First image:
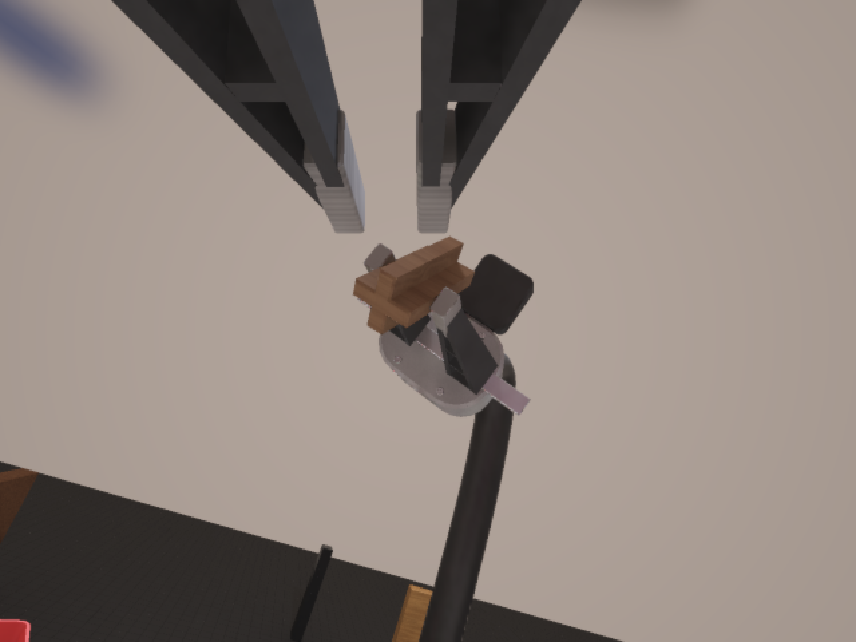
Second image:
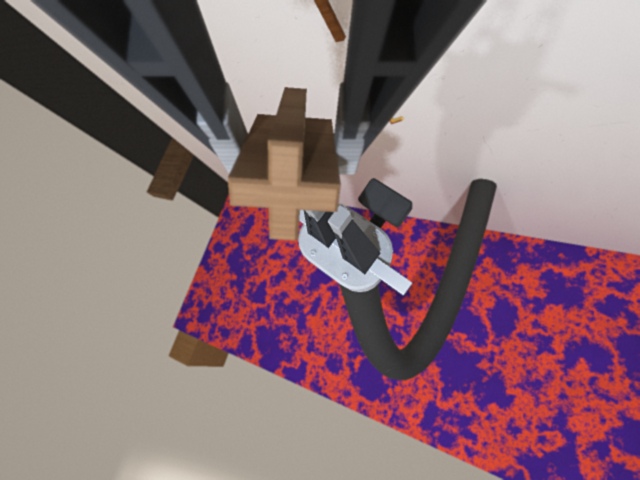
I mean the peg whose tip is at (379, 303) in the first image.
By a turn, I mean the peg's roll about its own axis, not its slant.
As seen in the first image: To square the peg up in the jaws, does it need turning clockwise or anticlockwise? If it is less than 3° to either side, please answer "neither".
Clockwise
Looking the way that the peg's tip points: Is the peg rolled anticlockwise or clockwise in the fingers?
Clockwise
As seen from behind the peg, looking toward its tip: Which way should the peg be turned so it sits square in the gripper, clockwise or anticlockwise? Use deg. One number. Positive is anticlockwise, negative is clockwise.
+4
